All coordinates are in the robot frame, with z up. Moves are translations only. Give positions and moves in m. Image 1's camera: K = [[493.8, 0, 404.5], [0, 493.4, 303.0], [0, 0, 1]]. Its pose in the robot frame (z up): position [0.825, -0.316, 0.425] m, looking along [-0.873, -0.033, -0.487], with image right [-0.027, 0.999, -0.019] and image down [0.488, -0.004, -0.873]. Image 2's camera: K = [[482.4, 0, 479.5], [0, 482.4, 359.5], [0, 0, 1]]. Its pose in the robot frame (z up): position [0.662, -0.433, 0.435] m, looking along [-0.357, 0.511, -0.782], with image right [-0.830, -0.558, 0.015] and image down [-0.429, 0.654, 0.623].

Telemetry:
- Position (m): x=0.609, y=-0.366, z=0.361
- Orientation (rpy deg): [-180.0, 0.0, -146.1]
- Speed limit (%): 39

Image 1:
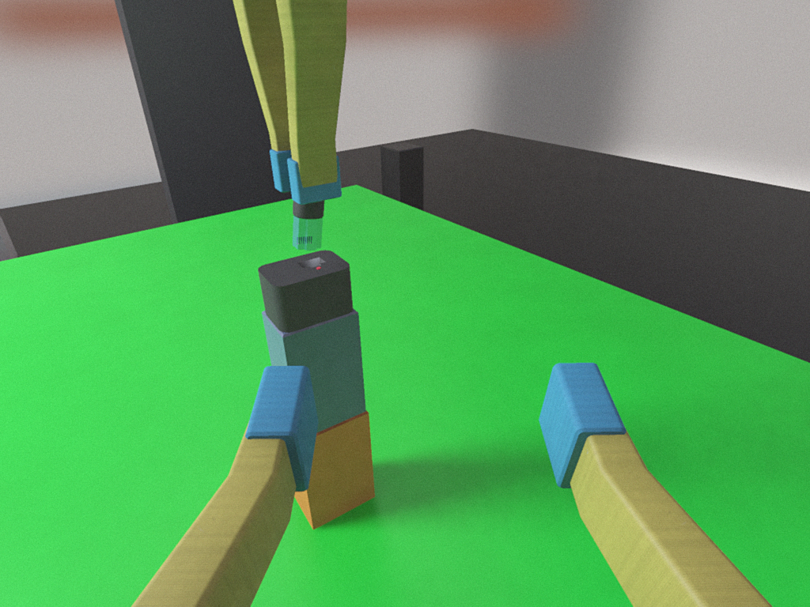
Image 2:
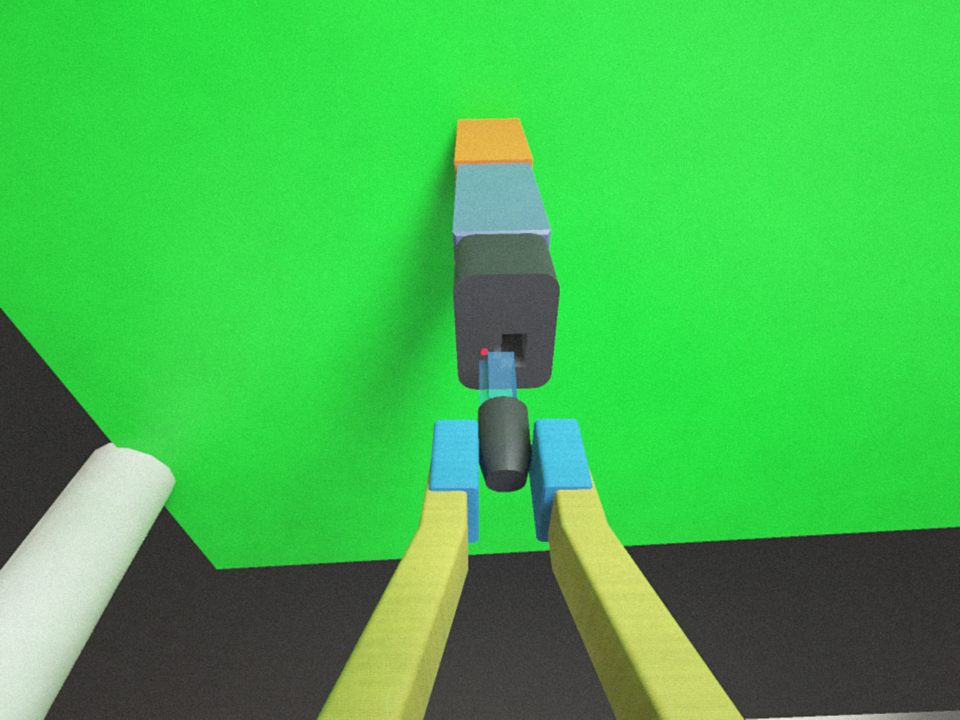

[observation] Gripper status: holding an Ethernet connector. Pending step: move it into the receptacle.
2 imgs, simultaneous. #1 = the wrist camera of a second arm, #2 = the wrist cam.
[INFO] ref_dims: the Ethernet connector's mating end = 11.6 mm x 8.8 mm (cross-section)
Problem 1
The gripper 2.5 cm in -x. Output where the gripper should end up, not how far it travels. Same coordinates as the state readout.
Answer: x=0.584, y=-0.366, z=0.361
